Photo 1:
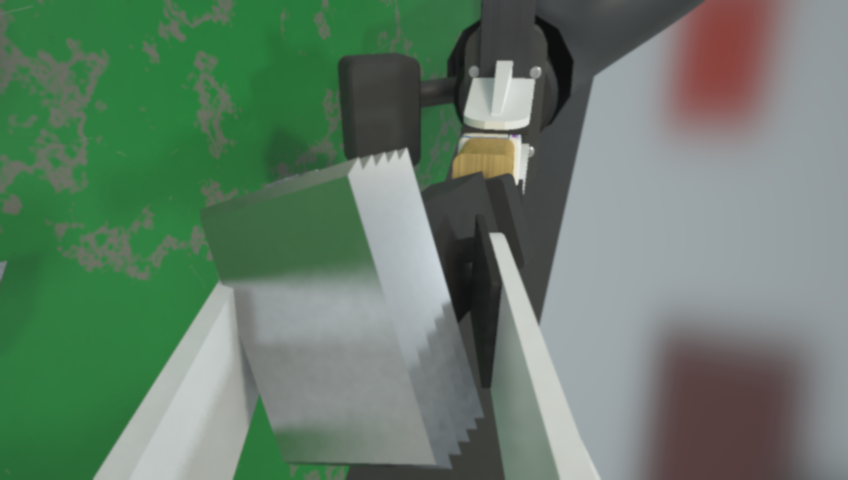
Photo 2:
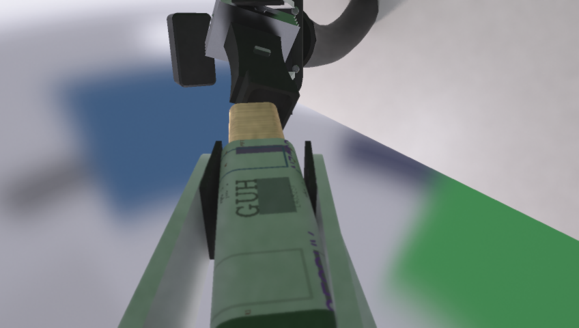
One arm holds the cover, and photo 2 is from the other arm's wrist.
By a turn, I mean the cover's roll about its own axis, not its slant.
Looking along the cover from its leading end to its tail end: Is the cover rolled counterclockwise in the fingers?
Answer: no

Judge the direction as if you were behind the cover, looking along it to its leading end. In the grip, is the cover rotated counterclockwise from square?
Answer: yes

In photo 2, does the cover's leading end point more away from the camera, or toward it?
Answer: toward

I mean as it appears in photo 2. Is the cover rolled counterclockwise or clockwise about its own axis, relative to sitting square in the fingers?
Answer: clockwise

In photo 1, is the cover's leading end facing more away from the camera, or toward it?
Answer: away

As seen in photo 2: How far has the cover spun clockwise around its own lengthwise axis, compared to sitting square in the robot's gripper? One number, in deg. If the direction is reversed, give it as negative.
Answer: 18.4
